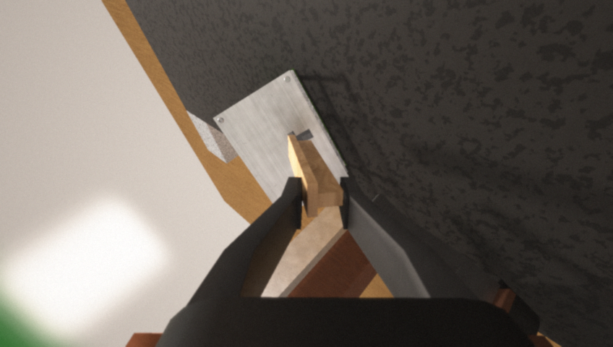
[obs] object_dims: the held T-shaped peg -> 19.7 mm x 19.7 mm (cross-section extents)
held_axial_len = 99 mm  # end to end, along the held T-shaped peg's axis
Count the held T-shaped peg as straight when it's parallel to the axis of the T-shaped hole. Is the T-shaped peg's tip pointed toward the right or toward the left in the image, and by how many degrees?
Toward the left, 10°
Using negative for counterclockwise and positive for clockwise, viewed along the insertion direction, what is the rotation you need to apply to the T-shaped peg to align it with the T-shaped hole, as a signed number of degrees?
-29°
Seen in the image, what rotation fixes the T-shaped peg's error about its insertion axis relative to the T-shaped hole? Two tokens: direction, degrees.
anticlockwise 29
